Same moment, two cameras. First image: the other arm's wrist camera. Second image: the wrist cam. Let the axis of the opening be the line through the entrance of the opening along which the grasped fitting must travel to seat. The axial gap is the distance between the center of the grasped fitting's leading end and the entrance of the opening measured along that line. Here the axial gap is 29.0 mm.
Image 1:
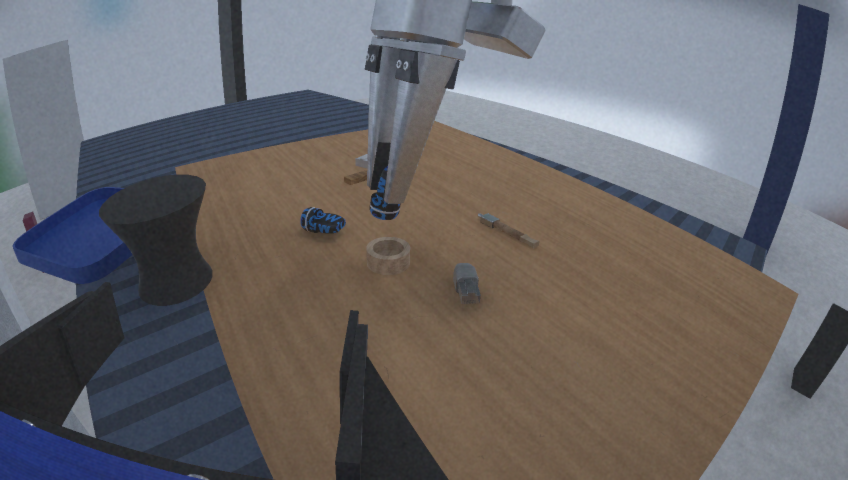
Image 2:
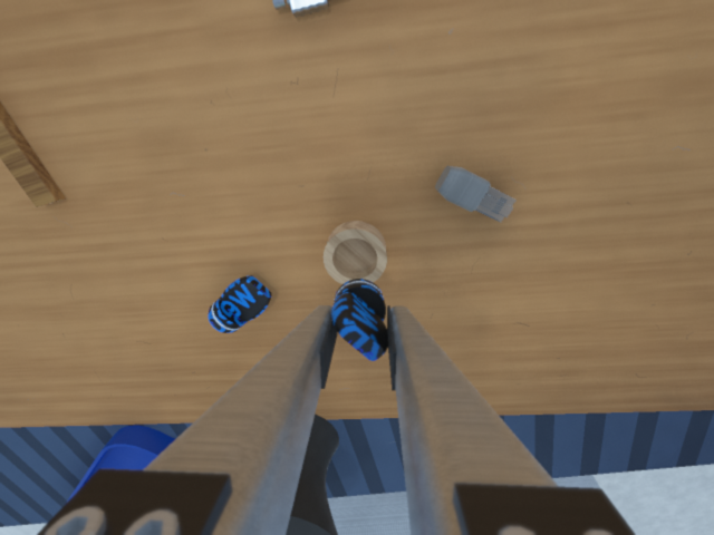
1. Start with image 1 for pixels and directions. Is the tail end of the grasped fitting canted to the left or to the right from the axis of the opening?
Right

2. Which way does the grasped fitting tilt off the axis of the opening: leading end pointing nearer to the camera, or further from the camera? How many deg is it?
0.7° further

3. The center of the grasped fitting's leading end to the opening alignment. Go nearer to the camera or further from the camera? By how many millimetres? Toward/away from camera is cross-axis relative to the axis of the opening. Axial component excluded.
4.7 mm further

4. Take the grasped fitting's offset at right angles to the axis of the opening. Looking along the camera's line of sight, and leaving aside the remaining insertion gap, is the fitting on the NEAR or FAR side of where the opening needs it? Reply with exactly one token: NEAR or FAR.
NEAR
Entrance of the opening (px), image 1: (388, 247)
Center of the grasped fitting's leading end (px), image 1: (383, 213)
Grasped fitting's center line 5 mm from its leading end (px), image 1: (384, 207)
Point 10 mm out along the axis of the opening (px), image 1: (388, 235)
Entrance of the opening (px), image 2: (354, 259)
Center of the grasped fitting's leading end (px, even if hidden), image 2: (358, 299)
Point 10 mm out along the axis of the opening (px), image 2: (353, 268)
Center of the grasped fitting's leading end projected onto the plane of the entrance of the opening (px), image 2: (361, 268)
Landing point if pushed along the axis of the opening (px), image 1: (384, 251)
